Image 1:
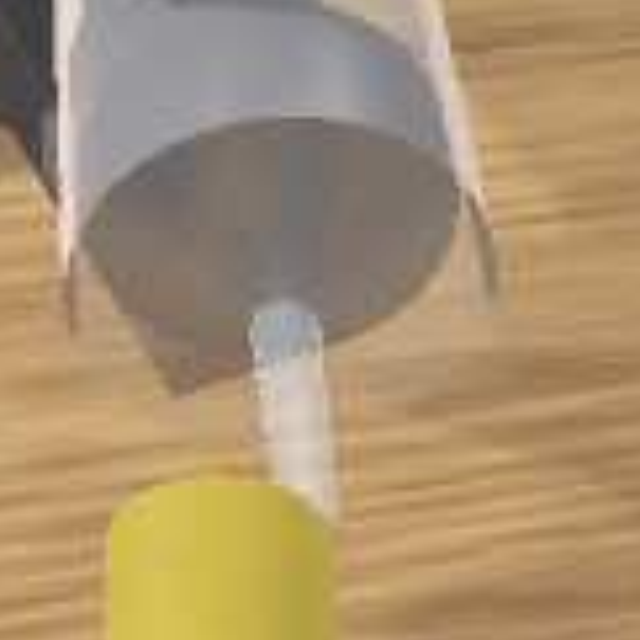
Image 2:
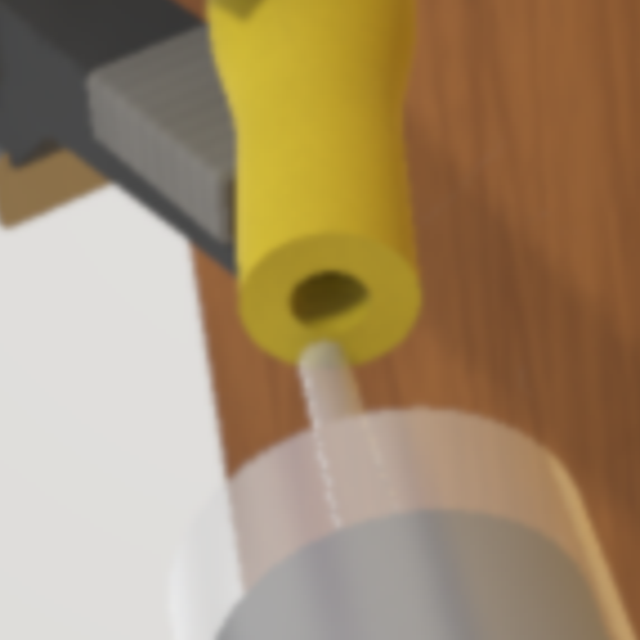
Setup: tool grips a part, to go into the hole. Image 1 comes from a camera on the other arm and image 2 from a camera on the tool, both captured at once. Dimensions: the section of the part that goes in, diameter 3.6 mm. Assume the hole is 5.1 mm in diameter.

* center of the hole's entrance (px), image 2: [329, 302]
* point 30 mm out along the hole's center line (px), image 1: [216, 113]
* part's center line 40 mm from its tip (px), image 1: [249, 57]
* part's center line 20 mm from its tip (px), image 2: [386, 593]
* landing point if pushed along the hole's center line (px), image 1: [311, 541]
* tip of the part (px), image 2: [323, 359]
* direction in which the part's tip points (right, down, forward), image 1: [-0.01, 0.63, -0.78]
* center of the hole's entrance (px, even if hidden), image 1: [220, 544]

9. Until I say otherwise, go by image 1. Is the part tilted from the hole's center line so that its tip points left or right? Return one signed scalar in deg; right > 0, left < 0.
+4
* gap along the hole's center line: 0.4 mm

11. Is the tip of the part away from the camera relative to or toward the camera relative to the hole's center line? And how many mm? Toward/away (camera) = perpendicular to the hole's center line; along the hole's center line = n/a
toward, 0.2 mm
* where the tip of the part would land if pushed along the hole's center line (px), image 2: [322, 355]

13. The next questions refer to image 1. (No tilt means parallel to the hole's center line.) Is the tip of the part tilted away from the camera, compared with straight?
No
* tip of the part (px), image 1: [310, 535]
